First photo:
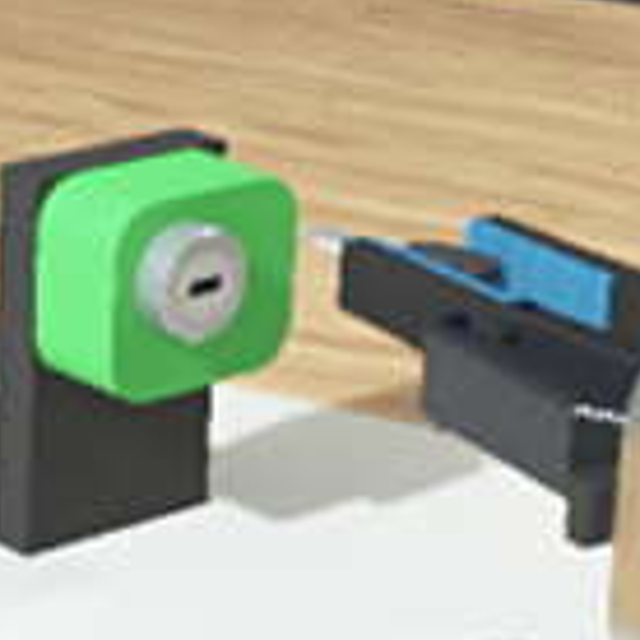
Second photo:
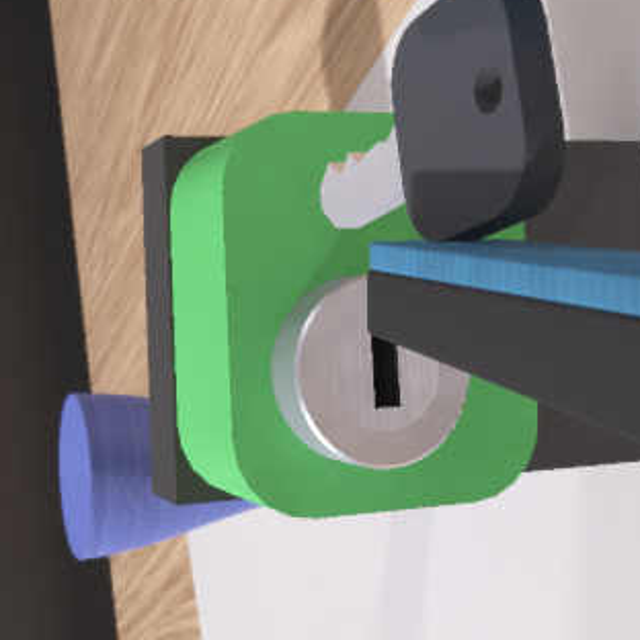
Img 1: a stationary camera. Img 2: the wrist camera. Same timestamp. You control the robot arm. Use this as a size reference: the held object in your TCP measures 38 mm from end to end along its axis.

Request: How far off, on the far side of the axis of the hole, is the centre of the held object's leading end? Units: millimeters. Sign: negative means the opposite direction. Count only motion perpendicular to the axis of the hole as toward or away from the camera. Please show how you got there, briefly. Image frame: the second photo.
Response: The second photo: tip at (331, 199), hole at (385, 370)
The first photo: tip at (314, 233), hole at (205, 286)
Let g be the gap along the axis, d the offset away from the second photo's camera, and s the offset downward in the second photo
s ≈ -18.8 mm
In the second photo it looks -6.2 mm out along the axis: 0.44 g + 0.89 d + 0.14 s = -6.2
In the first photo it looks 15.4 mm out along the axis: 0.72 g + 0.34 d - 0.61 s = 15.4
Solving: g = 9.6 mm, d = -8.8 mm
Answer: -8.8
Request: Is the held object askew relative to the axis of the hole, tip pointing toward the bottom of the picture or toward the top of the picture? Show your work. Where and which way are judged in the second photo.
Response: Tip at (331, 199)
30 mm back along its center line: (478, 107)
If it were straight, that would be at (483, 157)
The difference has a component of 51.0 px toward the top of the picture
At about 12.41 px/mm, that's 51.0 / 12.41 = 4.1 mm
Its back end leans asin(4.1 / 30) = 8° that way, so its tip points toward the bottom of the picture
Answer: down
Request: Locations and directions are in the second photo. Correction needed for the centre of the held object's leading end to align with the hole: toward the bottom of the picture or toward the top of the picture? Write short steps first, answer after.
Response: Tip at (331, 199), hole at (385, 370)
Gap along the axis ≈ 9.7 mm
Pushed straight in, it lands at (296, 208)
Its miss has a component of 168.8 px toward the top of the picture
Scale that way ≈ 8.98 px/mm
Offset = 168.8 / 8.98 = 18.8 mm
Answer: down
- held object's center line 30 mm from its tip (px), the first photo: (443, 270)
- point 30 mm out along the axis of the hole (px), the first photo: (315, 329)
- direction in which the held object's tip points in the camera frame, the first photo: [-0.73, -0.26, 0.64]
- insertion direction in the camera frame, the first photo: [-0.62, -0.29, 0.73]
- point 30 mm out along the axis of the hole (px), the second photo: (537, 379)
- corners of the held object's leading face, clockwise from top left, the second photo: (319, 188), (341, 188), (343, 209), (322, 209)
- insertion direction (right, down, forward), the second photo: [-0.32, 0.13, 0.94]
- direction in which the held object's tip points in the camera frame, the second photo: [-0.31, 0.26, 0.91]
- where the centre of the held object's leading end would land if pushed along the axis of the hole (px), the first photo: (278, 220)
